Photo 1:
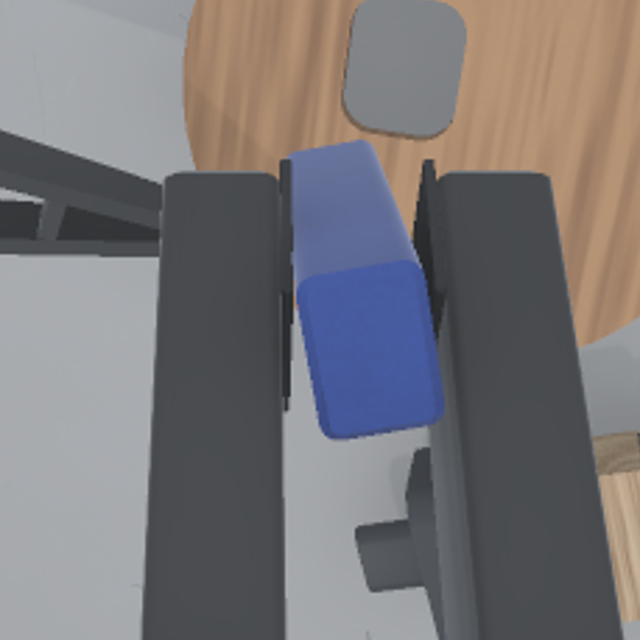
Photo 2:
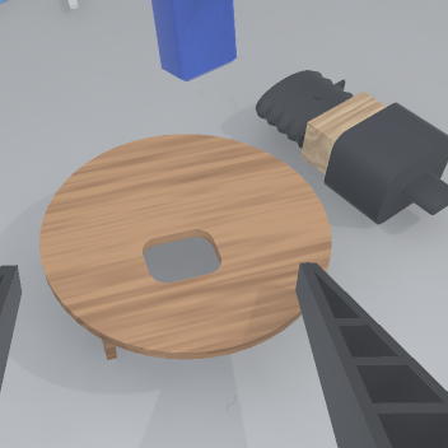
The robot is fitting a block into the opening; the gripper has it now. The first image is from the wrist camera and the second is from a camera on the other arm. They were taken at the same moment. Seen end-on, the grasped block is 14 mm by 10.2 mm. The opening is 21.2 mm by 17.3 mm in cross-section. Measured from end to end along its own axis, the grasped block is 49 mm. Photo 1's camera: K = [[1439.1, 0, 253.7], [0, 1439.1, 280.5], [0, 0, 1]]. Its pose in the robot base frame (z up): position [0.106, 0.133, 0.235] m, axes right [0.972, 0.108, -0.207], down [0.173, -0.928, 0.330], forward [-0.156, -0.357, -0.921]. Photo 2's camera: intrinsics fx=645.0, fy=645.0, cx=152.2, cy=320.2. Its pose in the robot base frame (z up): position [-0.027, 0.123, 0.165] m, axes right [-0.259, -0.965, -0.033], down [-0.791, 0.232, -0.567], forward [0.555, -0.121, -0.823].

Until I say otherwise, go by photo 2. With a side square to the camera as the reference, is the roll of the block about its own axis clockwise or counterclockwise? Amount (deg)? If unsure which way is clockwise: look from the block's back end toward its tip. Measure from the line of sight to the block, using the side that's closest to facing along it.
counterclockwise, 31°
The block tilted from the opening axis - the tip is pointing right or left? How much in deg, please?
right, 8°
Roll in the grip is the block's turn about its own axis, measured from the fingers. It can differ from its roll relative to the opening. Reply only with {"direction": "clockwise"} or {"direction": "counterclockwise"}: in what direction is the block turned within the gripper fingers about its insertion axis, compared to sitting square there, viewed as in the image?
{"direction": "counterclockwise"}
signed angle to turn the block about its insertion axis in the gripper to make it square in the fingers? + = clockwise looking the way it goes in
+10°
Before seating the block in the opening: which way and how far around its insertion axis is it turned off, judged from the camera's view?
counterclockwise 17°
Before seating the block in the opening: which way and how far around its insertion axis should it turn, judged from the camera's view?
clockwise 17°
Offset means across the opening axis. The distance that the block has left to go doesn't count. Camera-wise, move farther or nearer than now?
Nearer
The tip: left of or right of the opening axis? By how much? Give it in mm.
right, 3.4 mm
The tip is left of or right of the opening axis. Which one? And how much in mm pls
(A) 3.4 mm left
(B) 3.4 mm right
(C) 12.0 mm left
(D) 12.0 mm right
B
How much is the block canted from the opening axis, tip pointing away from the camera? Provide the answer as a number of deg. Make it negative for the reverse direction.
-10
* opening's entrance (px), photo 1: (402, 68)
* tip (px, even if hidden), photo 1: (337, 205)
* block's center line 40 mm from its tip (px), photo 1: (363, 318)
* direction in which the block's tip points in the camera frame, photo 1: [0.00, -0.29, 0.96]
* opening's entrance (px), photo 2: (181, 255)
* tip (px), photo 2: (199, 65)
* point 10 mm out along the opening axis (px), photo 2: (181, 231)
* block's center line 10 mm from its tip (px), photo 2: (194, 17)
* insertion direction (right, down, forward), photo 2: [0.03, 0.57, 0.82]
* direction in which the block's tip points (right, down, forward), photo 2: [0.15, 0.69, 0.70]
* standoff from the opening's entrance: 60.4 mm
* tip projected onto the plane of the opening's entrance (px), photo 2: (193, 252)
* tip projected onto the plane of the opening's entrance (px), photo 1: (399, 91)
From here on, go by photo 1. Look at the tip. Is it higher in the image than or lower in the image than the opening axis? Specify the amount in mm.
lower, 3.5 mm
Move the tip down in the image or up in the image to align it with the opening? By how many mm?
up, 3.5 mm
